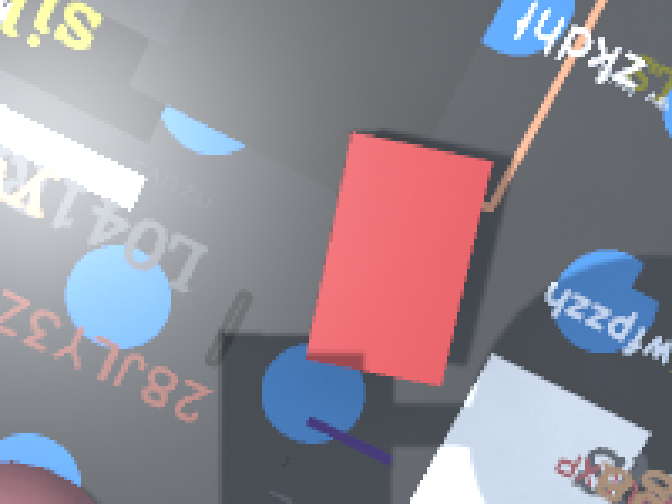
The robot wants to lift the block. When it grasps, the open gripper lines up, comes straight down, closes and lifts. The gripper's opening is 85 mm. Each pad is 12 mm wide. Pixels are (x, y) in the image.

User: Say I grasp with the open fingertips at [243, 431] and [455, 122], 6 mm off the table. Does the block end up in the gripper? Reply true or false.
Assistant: true
